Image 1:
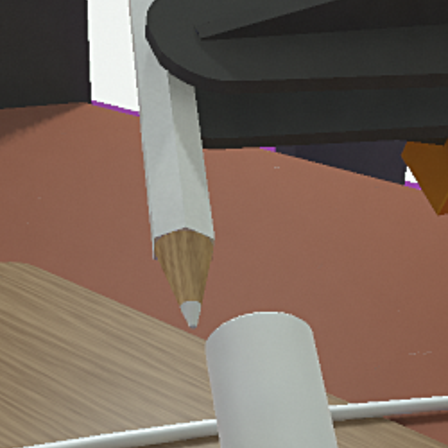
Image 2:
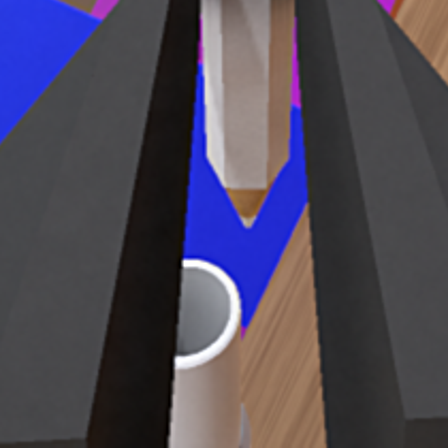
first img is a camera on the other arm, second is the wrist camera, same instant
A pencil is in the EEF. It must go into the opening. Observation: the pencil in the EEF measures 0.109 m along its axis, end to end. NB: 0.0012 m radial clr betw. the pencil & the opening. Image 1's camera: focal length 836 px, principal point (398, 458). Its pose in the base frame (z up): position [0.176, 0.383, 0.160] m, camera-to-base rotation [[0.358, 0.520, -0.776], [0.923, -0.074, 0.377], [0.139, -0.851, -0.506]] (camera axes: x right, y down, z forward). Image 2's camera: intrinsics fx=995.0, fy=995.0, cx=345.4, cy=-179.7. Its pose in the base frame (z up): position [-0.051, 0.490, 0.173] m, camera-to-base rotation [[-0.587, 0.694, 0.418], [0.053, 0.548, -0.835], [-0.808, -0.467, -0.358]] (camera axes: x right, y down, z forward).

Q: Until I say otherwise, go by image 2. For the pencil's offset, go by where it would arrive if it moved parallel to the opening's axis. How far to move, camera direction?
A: 6.7 mm toward the camera.
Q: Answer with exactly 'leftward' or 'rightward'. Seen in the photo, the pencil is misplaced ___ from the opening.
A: rightward
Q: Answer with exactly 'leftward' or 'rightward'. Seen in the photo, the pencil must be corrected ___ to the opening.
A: leftward
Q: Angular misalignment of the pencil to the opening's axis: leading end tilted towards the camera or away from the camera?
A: Away
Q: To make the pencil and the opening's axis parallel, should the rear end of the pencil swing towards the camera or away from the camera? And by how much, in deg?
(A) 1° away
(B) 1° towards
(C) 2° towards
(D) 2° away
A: D
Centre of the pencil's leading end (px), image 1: (193, 326)
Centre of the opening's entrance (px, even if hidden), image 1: (259, 341)
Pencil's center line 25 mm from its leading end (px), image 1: (178, 200)
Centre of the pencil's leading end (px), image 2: (248, 223)
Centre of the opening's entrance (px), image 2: (183, 309)
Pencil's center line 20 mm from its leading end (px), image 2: (248, 133)
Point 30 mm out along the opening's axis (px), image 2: (175, 170)
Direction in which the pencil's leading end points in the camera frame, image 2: [-0.06, 0.82, 0.57]
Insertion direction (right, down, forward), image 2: [-0.05, 0.84, 0.55]
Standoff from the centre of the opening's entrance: 0.85 cm
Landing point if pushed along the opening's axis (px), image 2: (248, 259)
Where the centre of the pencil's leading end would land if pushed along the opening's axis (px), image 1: (200, 374)
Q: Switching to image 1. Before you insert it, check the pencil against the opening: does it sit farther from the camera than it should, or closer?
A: Farther
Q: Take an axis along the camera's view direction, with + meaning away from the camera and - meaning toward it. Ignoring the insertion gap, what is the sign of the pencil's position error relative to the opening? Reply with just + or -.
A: +
